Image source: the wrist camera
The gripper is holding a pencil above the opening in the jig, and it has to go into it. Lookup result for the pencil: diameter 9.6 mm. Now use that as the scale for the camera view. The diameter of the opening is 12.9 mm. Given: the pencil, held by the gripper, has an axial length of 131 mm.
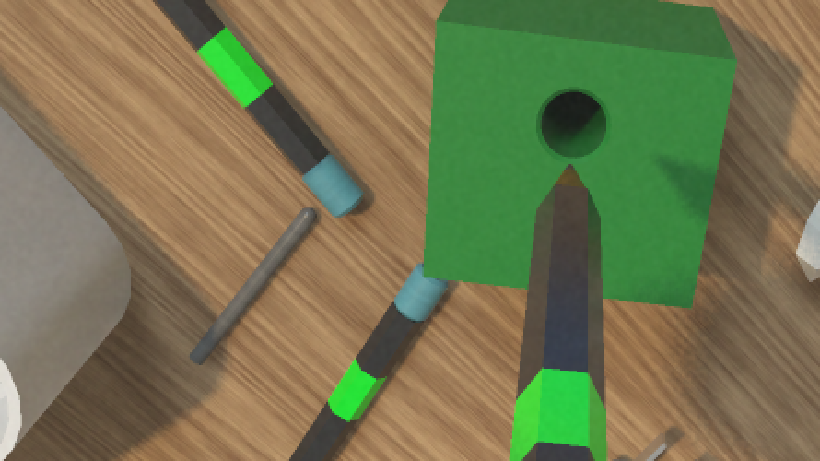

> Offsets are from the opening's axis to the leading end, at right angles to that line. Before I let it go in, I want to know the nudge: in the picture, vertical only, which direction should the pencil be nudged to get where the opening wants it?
Down
